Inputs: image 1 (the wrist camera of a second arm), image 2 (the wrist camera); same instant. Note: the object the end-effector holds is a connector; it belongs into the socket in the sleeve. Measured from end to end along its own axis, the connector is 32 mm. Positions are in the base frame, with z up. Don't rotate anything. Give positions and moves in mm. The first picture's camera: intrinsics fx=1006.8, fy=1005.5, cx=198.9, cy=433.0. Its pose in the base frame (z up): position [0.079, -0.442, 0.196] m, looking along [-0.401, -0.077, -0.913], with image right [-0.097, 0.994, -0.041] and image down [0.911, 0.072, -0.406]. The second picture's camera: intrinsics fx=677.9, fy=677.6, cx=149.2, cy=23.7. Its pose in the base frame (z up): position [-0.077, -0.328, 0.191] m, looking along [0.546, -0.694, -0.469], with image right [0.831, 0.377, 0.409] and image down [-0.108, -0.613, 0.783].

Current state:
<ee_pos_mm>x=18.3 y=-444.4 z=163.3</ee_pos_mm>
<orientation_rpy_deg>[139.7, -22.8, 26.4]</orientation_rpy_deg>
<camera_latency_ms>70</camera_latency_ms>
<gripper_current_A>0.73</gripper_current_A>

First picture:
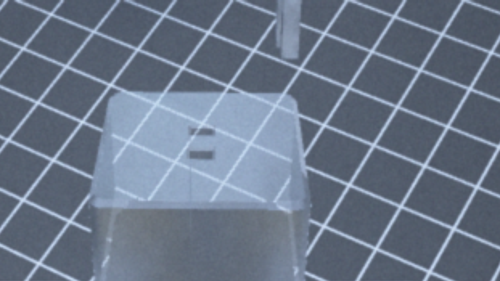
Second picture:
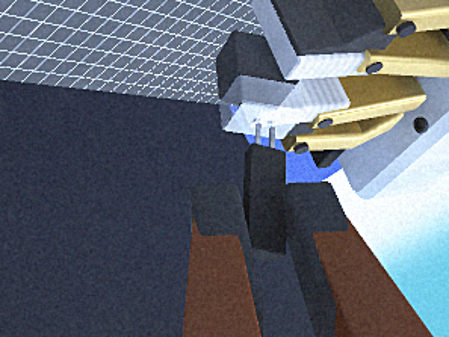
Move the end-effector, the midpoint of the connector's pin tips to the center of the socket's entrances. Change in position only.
x=4.9 y=-5.2 z=-3.3
